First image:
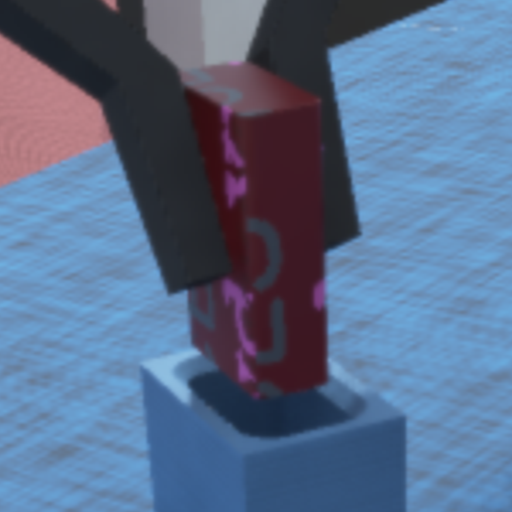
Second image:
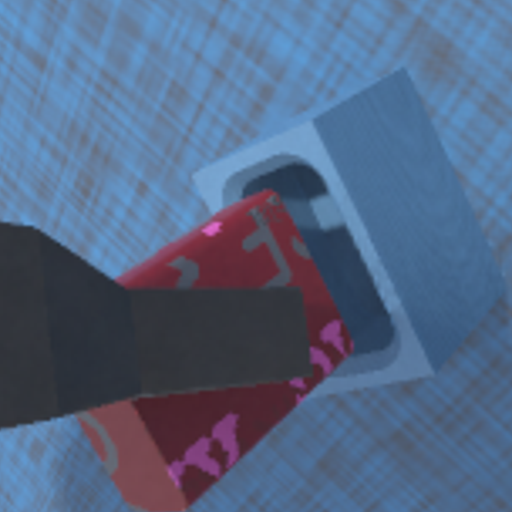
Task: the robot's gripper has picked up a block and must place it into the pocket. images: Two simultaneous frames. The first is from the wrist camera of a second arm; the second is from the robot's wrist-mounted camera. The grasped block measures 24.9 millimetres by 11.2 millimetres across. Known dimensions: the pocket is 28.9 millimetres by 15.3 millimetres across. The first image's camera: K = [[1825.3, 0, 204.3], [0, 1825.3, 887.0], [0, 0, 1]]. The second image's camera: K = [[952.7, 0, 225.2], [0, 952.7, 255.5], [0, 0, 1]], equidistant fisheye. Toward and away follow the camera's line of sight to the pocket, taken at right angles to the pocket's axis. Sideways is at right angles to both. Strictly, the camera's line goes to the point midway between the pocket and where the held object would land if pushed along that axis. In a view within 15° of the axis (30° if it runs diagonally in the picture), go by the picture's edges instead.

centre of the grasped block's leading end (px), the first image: (258, 362)
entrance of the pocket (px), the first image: (267, 387)
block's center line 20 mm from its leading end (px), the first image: (250, 215)
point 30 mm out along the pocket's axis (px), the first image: (254, 165)
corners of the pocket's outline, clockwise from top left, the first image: (177, 365), (274, 343), (362, 411), (259, 436)
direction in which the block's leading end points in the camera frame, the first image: [0.07, 0.79, 0.61]
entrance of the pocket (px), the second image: (309, 271)
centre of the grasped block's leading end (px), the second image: (288, 279)
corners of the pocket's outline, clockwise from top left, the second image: (224, 192), (302, 160), (396, 352), (314, 370)
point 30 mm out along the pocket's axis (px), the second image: (170, 381)
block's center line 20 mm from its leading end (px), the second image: (197, 351)
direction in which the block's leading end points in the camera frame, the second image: [0.59, -0.42, 0.69]
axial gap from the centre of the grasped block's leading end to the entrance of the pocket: 0.4 cm
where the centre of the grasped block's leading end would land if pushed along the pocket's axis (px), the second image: (302, 268)
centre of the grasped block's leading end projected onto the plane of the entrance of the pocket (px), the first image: (259, 387)
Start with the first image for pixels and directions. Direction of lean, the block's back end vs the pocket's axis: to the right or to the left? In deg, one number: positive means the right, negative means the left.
0
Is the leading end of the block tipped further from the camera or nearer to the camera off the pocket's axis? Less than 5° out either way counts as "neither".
neither
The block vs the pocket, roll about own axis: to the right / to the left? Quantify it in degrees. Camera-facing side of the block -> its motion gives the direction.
0°
